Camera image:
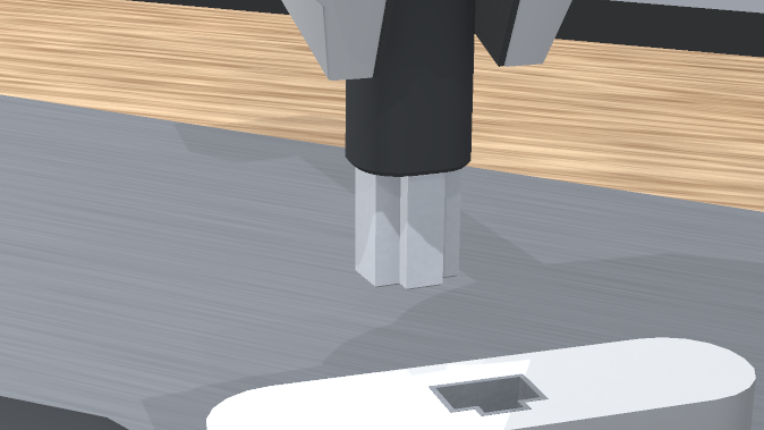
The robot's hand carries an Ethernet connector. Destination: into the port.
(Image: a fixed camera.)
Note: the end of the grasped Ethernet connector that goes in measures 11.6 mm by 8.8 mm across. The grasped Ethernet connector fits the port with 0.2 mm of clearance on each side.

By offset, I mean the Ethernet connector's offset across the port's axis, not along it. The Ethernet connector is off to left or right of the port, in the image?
Left
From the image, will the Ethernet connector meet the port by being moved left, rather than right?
No
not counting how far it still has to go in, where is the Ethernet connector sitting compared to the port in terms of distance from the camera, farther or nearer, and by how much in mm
farther, 3 mm
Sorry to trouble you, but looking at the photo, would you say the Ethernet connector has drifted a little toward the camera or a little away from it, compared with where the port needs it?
away
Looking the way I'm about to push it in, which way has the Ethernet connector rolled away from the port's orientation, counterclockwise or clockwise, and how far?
Counterclockwise, 5°.
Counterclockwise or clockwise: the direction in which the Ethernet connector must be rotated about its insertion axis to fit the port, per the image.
clockwise
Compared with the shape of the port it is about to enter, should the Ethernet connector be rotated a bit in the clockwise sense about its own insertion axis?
Yes
